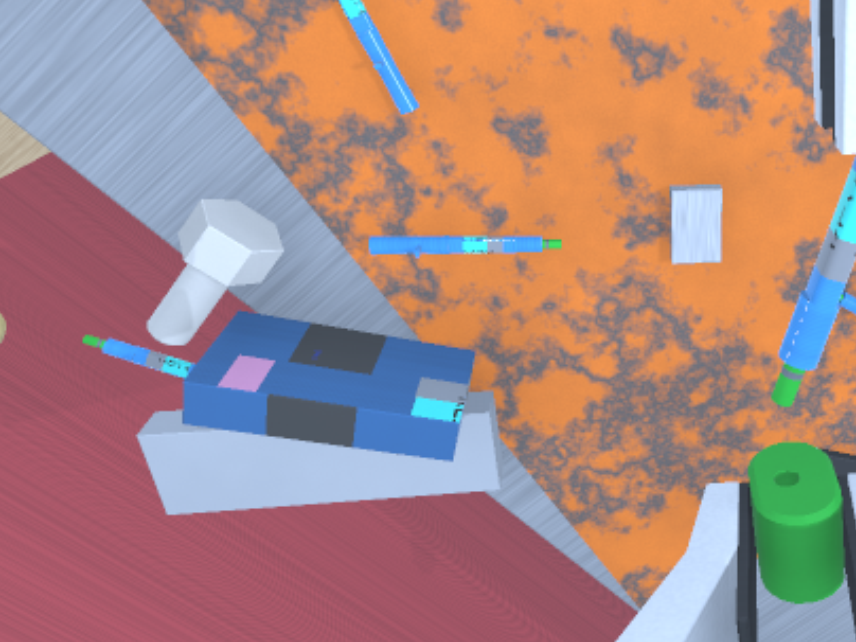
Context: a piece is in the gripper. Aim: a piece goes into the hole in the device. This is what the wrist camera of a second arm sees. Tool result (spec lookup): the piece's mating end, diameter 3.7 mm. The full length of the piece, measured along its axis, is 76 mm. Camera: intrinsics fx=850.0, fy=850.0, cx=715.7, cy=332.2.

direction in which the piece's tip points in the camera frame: [-0.29, 0.87, 0.40]
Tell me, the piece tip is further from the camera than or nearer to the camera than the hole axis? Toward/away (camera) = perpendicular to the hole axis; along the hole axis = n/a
further
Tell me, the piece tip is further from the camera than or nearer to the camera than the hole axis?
further
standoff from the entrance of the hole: 0.005 m
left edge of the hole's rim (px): x=773, y=479
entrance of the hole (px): x=786, y=478
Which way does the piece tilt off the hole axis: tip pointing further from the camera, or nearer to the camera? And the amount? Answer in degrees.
nearer, 3°
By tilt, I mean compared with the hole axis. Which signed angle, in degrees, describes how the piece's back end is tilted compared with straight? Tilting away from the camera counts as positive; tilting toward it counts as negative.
+3°
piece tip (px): x=781, y=400
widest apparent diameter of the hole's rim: 26 px
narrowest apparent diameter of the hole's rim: 16 px
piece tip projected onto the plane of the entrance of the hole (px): x=783, y=424
